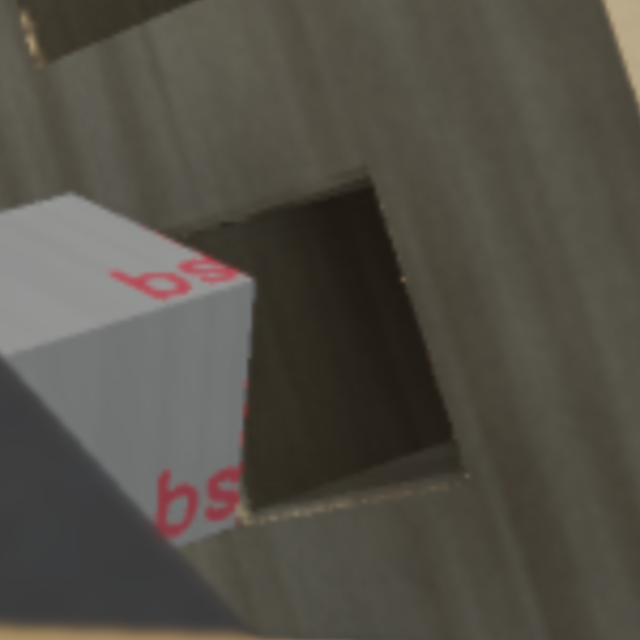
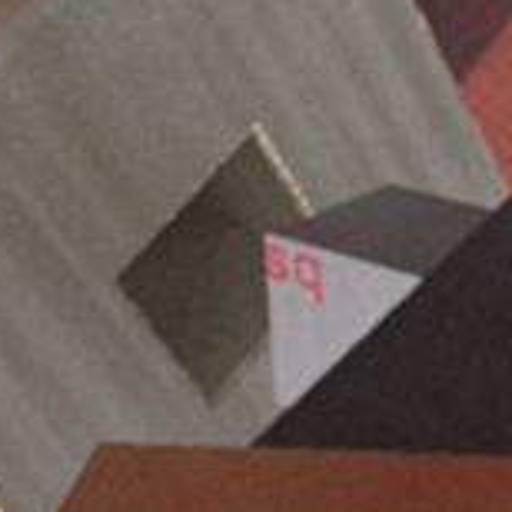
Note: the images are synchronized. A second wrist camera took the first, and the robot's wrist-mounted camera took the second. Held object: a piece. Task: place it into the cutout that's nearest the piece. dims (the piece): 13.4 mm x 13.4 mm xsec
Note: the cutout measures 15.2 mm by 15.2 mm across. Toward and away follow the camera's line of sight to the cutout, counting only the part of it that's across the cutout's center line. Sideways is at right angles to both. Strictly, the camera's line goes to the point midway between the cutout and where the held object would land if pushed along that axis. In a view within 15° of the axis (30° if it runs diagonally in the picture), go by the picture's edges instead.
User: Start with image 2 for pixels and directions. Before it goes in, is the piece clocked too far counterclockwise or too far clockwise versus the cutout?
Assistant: clockwise
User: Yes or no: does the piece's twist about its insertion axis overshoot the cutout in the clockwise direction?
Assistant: Yes
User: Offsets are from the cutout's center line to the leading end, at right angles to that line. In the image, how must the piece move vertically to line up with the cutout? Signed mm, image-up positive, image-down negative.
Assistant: -1.4 mm
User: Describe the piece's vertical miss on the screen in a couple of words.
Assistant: Too far up
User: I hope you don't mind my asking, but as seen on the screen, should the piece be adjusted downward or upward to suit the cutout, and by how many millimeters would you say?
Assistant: Downward, 1.4 mm
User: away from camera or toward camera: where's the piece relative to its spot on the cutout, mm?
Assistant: away from camera, 2.9 mm
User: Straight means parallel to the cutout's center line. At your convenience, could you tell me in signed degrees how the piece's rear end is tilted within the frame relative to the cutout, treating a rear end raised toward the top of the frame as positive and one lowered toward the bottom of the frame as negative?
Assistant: +3.8°
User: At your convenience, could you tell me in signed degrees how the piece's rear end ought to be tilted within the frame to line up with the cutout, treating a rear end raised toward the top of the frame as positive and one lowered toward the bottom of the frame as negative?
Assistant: -3.8°
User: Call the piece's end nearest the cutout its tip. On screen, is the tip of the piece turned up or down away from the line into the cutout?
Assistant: down
